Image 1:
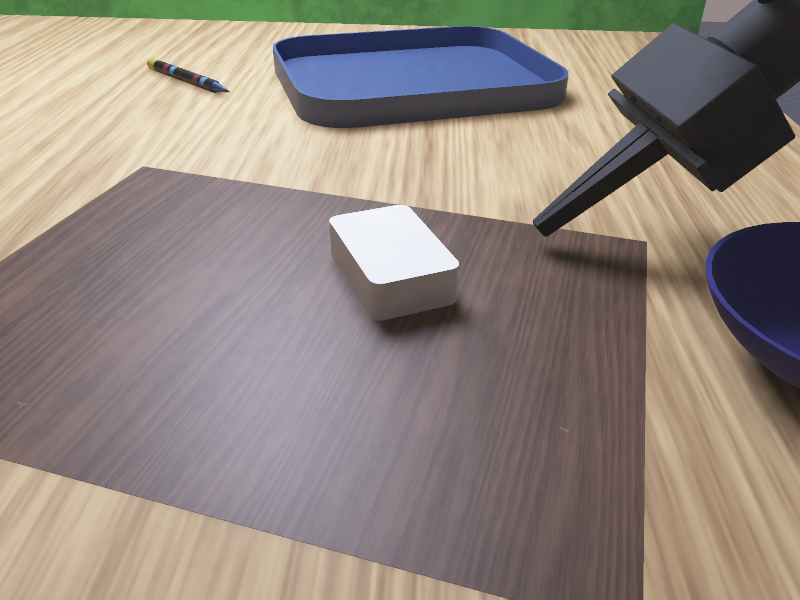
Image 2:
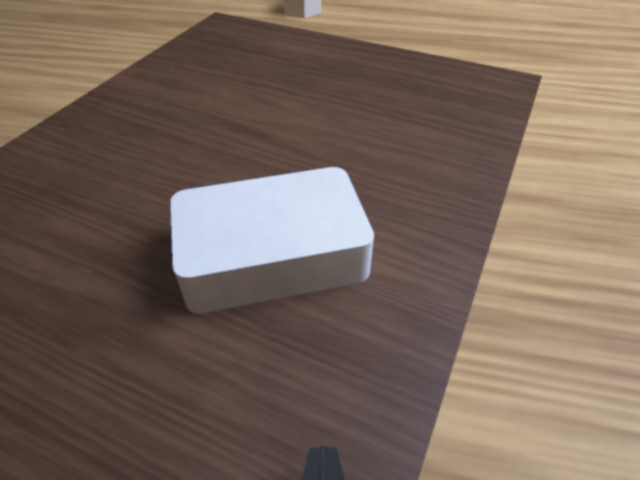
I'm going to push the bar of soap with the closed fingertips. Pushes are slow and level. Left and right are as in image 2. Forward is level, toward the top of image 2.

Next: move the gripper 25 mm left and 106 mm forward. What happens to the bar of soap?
It slides along with almost no turn.

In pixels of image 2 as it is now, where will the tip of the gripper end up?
[268, 226]

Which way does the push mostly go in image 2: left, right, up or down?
up
